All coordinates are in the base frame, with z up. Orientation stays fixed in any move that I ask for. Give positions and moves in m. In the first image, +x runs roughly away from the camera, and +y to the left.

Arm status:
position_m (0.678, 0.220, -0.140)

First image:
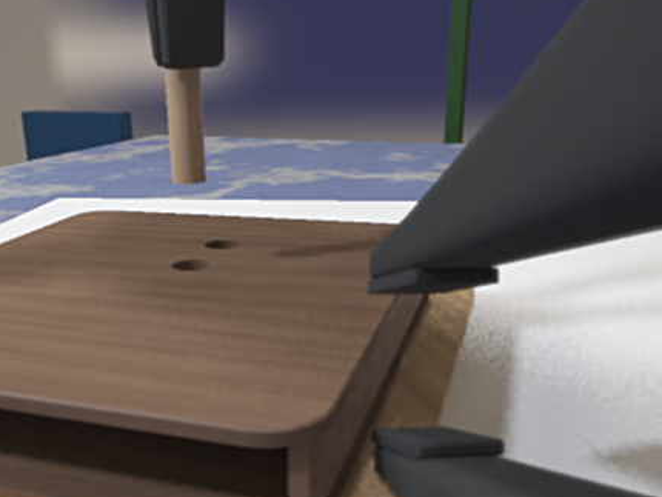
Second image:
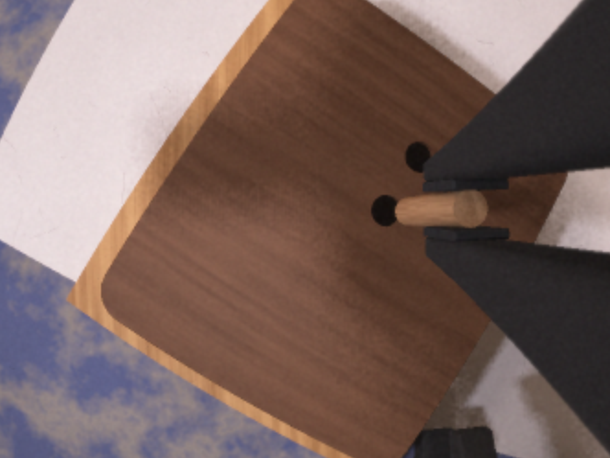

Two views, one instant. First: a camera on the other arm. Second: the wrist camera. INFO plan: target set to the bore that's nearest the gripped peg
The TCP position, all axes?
(0.678, 0.220, -0.140)
